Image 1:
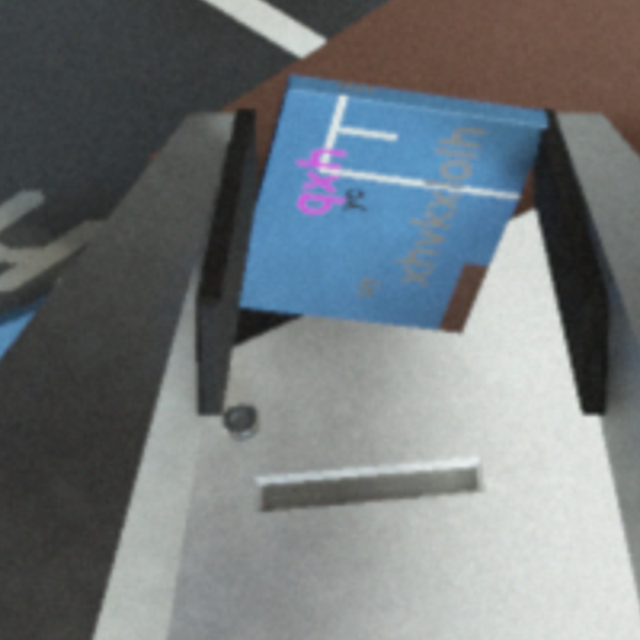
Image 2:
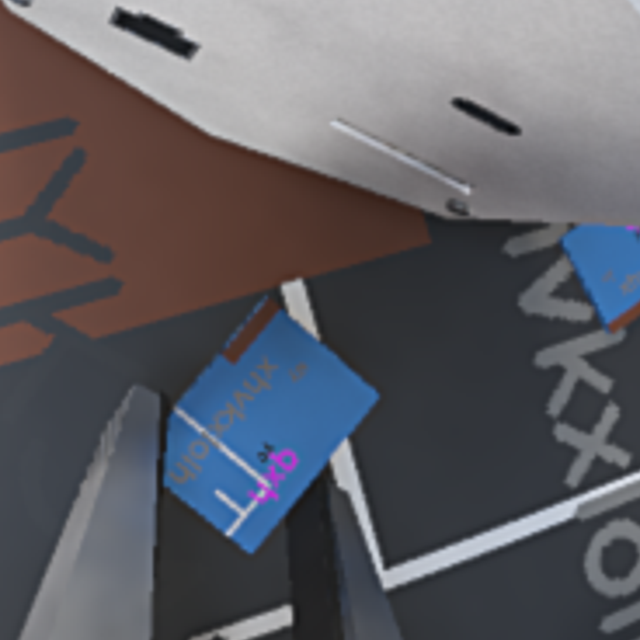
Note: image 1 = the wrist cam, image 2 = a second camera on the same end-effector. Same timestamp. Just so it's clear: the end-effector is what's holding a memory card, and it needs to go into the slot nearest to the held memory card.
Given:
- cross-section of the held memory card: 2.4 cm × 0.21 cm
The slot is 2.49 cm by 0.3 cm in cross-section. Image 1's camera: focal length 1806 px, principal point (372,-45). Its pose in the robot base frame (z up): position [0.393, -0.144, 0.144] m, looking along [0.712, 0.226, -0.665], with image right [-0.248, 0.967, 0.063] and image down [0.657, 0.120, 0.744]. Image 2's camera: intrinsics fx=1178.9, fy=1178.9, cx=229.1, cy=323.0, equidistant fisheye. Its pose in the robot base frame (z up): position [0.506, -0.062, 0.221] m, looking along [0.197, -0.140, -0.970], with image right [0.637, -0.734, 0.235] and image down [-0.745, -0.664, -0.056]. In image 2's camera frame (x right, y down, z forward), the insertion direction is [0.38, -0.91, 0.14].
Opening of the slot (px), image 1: (368,484)
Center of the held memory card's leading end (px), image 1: (347,312)
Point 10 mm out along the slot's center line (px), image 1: (362,444)
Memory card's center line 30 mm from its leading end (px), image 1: (414,114)
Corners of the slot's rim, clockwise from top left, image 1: (259,482), (476,463), (478,487), (260,506)
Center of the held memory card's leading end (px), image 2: (324,346)
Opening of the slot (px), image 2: (405,156)
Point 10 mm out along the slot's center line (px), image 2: (383,213)
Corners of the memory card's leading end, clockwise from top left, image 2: (265,295), (269,296), (380,395), (376,393)
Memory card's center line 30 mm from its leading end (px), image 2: (200,496)
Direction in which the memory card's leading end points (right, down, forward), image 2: [0.63, -0.77, 0.10]
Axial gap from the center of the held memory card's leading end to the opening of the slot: 32 mm
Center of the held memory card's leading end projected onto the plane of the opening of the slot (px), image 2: (397,160)
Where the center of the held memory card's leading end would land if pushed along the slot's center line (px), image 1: (367,457)
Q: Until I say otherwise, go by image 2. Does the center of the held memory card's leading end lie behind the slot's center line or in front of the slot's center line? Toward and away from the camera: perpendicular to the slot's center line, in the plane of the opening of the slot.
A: Behind
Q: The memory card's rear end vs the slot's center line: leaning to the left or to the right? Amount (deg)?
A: Left, 17 deg
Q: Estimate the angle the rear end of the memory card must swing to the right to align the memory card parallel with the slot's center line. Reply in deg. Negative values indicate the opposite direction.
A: 17
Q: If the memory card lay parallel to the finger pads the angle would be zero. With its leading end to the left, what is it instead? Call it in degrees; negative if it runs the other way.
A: -12
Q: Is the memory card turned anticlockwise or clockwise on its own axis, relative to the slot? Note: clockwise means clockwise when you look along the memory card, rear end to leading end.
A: Clockwise
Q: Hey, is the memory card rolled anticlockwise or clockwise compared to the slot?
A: Clockwise
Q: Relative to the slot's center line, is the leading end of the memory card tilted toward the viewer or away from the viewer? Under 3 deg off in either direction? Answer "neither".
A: neither
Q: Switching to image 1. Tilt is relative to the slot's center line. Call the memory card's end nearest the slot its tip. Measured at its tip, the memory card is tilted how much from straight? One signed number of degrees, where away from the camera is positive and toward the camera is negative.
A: -4°
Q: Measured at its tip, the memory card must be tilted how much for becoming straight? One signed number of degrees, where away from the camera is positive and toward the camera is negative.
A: +4°
